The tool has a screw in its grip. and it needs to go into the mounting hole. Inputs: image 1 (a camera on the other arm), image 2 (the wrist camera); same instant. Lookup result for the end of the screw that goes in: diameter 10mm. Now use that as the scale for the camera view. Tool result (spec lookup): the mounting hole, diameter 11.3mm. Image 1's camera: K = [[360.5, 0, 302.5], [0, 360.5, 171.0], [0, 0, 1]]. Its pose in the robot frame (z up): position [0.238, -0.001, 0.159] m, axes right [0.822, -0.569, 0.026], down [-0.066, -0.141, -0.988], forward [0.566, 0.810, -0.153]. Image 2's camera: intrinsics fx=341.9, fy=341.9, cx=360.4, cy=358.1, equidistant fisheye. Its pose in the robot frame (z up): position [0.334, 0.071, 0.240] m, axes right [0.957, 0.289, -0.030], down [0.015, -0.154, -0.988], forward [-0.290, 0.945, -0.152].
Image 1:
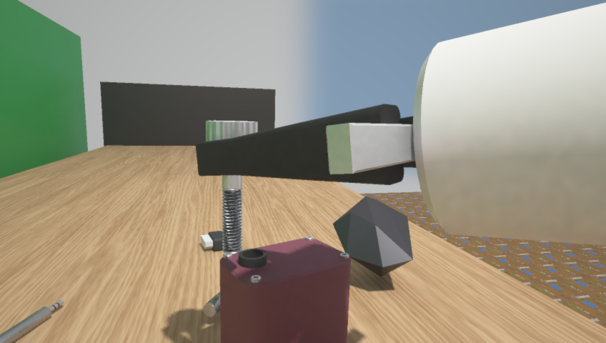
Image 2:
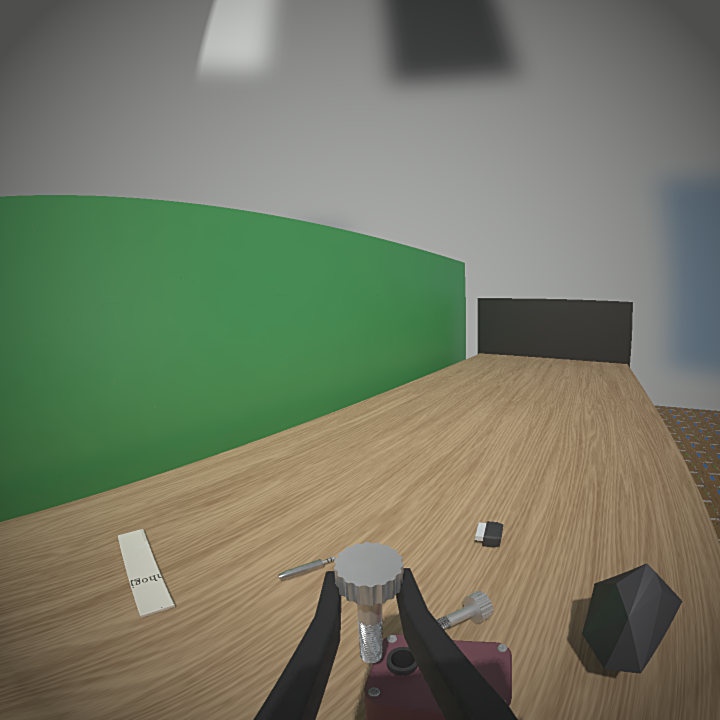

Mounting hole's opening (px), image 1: (252, 253)
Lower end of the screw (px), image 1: (232, 250)
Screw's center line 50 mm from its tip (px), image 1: (232, 150)
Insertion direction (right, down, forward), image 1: [-0.03, 0.99, 0.15]
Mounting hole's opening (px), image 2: (402, 658)
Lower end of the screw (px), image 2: (371, 655)
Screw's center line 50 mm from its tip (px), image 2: (369, 588)
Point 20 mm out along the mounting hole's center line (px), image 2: (404, 637)
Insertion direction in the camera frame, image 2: [0.03, 0.99, 0.15]
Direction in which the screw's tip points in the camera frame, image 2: [0.03, 0.99, 0.15]
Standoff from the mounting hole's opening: 6 mm
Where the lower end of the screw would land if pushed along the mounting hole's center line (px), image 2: (371, 661)
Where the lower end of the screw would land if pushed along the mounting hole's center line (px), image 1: (232, 262)

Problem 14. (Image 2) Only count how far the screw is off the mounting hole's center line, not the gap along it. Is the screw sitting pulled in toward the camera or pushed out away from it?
Pulled in toward the camera, 2 mm.

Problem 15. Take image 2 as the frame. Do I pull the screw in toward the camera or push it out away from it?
Push it out away from the camera, 2 mm.

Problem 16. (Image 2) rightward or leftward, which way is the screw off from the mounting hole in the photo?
leftward

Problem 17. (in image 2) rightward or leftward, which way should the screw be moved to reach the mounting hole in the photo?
rightward
